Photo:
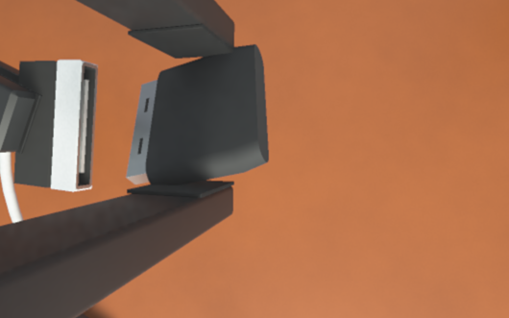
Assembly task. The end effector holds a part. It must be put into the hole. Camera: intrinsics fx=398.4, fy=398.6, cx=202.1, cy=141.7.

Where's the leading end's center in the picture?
(138, 131)
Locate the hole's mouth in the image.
(86, 126)
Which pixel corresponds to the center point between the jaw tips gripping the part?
(204, 118)
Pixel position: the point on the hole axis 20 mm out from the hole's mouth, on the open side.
(148, 130)
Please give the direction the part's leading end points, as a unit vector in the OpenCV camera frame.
[-0.90, 0.21, 0.39]
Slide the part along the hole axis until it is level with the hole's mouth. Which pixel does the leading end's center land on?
(106, 129)
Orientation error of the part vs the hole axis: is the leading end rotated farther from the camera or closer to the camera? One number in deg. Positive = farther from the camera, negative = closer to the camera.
+1
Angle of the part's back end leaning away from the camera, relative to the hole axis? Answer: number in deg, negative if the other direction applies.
-1
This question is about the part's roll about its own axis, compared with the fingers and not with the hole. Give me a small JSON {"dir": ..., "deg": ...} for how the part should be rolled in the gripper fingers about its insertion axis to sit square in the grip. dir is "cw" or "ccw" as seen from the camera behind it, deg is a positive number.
{"dir": "ccw", "deg": 31}
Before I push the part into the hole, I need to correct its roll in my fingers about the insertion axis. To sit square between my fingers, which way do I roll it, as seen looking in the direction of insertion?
Counterclockwise
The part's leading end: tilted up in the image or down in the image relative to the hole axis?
Down
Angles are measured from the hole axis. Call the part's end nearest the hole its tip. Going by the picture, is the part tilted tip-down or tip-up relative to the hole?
tip-down
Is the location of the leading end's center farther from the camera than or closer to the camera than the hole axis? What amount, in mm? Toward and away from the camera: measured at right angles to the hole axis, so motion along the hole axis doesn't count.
Farther, 9 mm
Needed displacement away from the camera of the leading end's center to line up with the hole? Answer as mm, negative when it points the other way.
-9
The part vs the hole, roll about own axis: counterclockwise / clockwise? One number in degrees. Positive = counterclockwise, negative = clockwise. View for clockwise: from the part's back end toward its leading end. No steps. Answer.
-31
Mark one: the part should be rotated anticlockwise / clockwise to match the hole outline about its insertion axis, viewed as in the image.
anticlockwise
